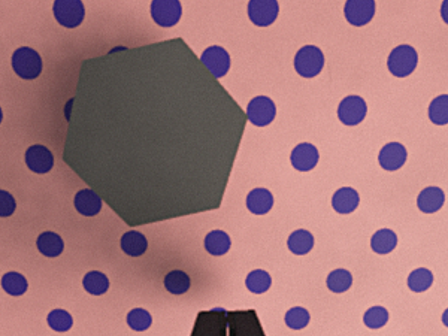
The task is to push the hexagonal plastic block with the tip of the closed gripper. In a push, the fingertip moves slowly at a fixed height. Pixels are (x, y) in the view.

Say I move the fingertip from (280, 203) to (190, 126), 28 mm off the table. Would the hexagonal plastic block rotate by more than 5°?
Yes.
